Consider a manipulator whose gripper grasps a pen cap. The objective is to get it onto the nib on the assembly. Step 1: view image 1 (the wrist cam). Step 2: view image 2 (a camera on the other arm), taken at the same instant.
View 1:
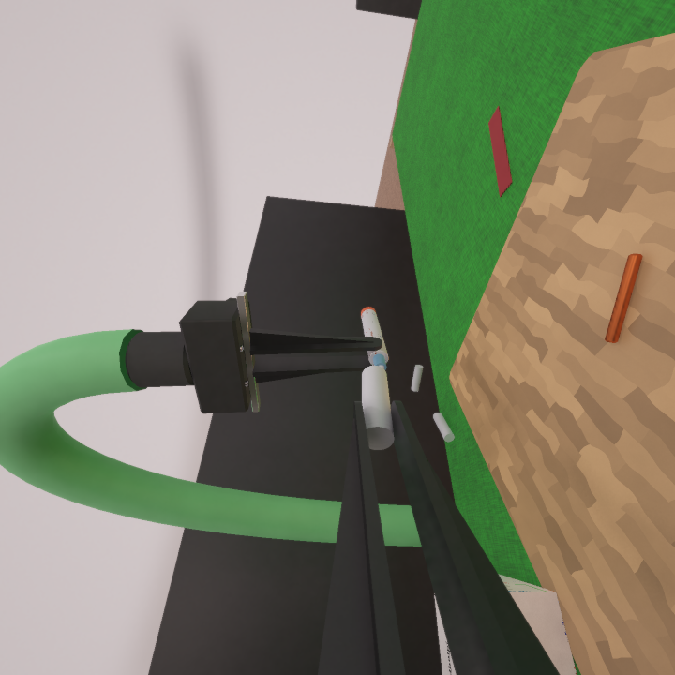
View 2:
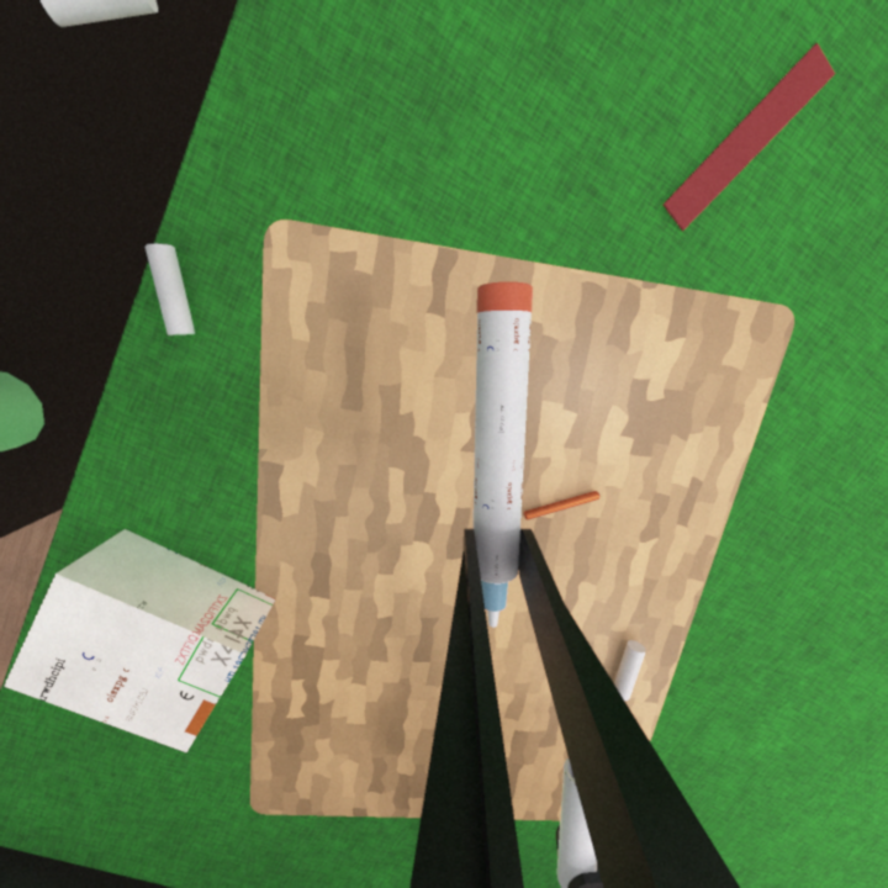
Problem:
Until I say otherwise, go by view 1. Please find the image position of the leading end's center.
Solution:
[374, 375]
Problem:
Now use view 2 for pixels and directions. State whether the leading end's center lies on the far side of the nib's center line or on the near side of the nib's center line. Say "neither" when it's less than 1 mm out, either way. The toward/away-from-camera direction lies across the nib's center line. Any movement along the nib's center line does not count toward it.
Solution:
Near side
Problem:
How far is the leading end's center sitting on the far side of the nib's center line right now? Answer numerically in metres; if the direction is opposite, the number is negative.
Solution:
-0.0051
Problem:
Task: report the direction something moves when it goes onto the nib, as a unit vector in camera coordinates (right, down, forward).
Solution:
[0.00, -0.97, -0.24]
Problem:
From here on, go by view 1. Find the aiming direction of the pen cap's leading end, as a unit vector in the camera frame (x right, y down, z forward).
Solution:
[0.07, -0.48, 0.87]
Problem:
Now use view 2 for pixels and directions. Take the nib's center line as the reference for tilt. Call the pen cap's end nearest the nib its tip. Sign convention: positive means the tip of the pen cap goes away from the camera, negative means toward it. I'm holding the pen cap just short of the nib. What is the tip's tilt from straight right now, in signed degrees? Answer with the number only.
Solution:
4
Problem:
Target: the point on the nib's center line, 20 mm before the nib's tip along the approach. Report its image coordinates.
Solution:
[491, 668]
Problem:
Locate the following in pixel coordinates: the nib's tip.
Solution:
[492, 624]
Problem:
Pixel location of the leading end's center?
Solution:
[583, 771]
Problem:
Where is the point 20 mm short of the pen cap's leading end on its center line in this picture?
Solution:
[580, 815]
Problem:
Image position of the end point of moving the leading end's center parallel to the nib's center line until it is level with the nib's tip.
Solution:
[596, 652]
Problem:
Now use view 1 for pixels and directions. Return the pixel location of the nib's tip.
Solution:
[382, 373]
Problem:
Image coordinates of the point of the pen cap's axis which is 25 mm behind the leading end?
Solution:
[375, 402]
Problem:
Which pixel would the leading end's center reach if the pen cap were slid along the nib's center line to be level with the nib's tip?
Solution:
[366, 334]
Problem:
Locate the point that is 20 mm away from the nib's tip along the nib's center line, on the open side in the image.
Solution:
[385, 388]
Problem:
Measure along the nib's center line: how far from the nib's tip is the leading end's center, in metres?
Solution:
0.0529 m
